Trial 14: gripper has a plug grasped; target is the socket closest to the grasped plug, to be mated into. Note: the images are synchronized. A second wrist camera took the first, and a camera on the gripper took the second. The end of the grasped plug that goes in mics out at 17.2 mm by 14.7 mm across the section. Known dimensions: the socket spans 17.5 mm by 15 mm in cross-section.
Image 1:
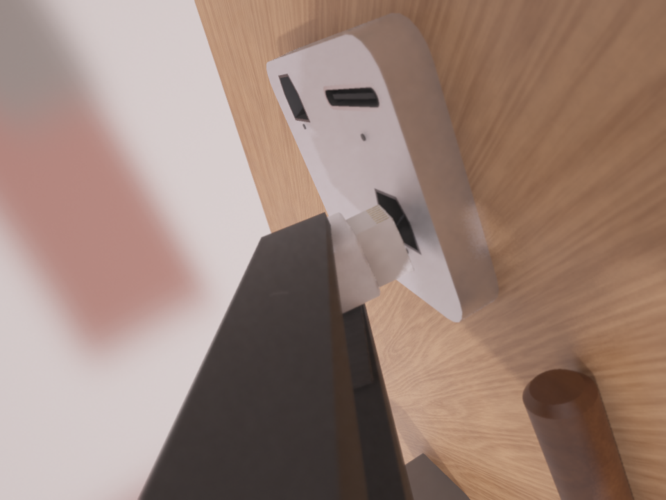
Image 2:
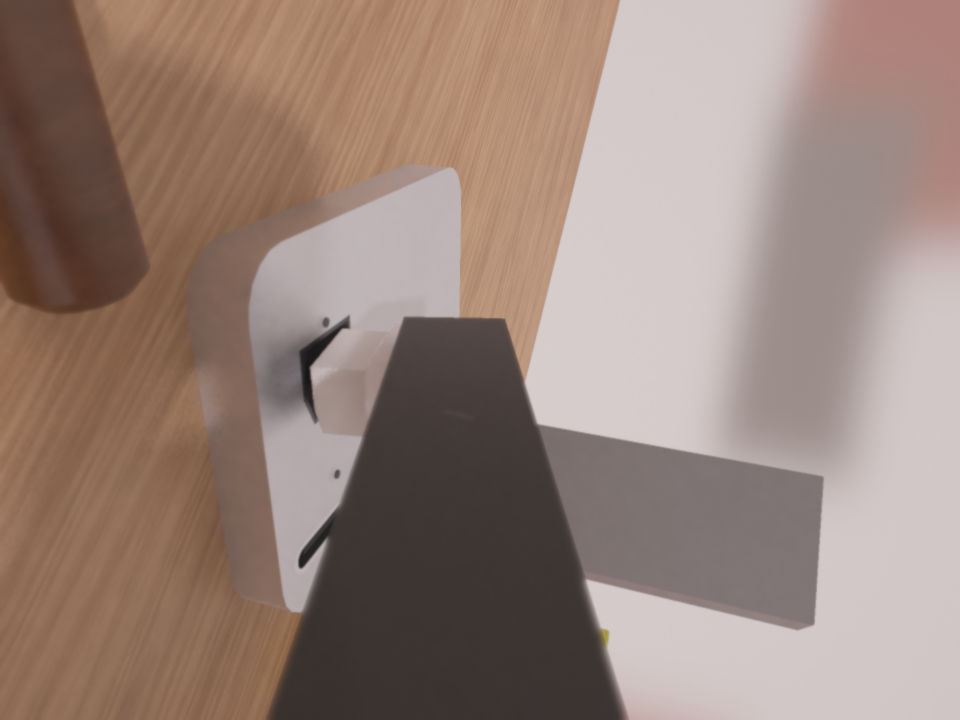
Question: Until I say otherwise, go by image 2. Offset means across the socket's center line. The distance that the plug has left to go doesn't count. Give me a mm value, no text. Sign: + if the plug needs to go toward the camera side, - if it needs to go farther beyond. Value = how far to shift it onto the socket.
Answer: -5.8

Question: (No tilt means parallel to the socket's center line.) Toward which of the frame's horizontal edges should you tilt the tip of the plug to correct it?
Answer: Toward the top edge

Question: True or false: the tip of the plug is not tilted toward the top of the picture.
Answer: True

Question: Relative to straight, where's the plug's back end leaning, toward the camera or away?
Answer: It's leaning away from the camera.

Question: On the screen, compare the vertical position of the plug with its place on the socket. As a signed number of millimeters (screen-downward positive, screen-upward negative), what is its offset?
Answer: +2.1 mm

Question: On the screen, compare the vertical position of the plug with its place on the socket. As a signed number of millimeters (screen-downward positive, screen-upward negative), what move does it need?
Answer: -2.1 mm
